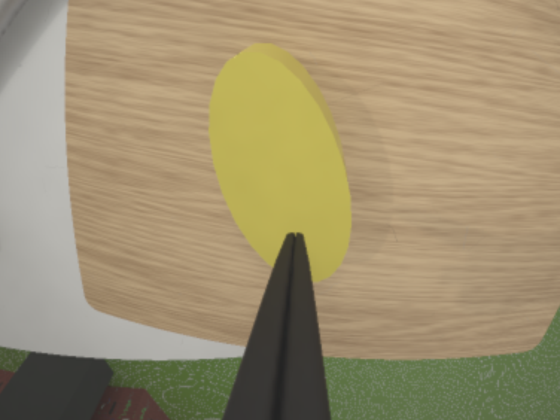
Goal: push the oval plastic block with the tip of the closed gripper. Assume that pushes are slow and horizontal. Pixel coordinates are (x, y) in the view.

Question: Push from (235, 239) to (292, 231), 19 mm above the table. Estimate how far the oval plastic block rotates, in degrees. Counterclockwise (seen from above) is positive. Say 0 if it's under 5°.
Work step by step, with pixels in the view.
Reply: In the view, it goes mostly right.
The center of mass is at (284, 165).
The push's line passes below the center of mass.
Pushing right, below the center of mass, turns it counterclockwise.
Answer: 17
